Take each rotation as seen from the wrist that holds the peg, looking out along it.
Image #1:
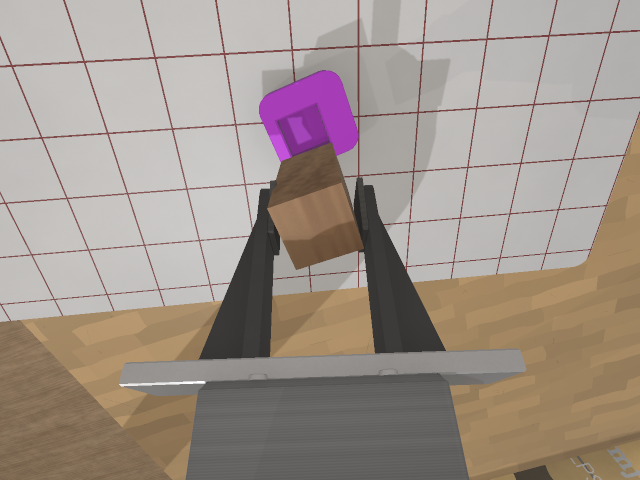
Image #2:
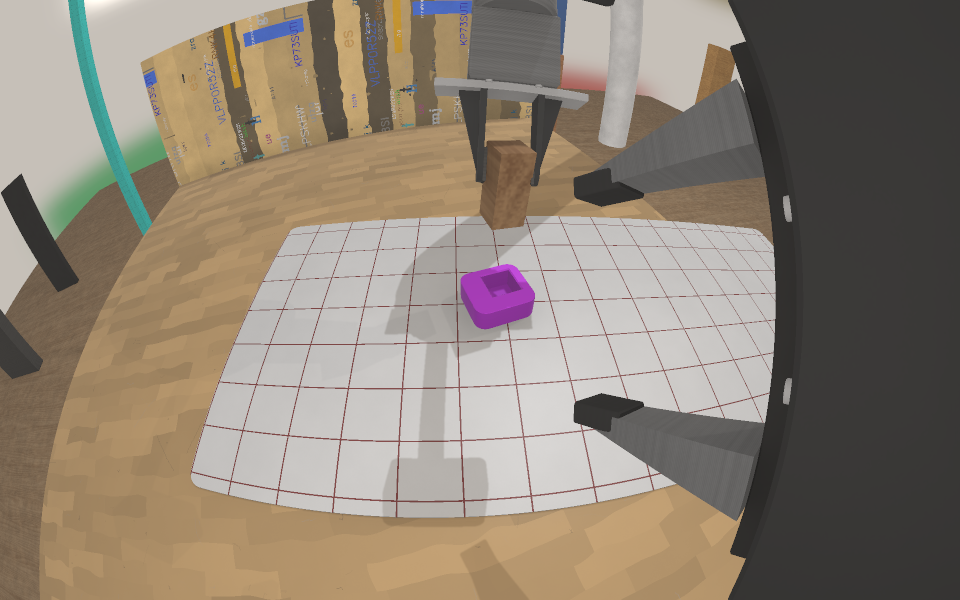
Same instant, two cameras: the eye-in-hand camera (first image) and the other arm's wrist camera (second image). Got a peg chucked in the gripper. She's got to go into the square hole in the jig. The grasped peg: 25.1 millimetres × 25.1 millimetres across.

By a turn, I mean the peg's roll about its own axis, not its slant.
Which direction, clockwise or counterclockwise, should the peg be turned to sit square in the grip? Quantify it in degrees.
Clockwise, 18.1 degrees
